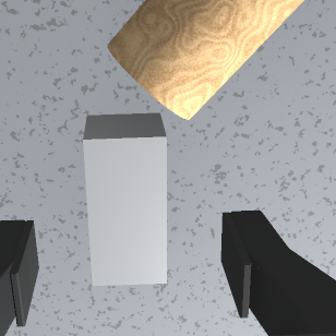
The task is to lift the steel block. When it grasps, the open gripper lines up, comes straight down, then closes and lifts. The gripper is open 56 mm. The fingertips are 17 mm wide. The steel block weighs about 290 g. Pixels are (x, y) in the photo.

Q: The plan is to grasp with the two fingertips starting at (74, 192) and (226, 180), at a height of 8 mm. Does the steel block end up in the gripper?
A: Yes.
